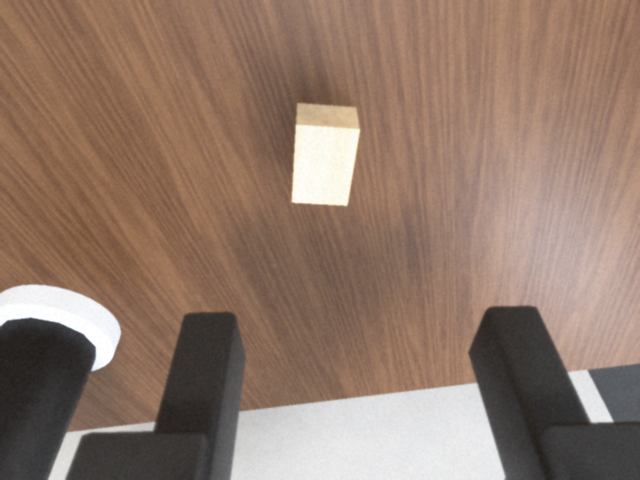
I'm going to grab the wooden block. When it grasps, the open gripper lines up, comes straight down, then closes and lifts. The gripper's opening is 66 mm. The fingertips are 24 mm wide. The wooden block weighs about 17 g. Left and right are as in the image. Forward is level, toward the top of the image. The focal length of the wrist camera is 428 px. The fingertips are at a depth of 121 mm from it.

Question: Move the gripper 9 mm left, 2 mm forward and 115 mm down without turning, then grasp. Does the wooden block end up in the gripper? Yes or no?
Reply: Yes
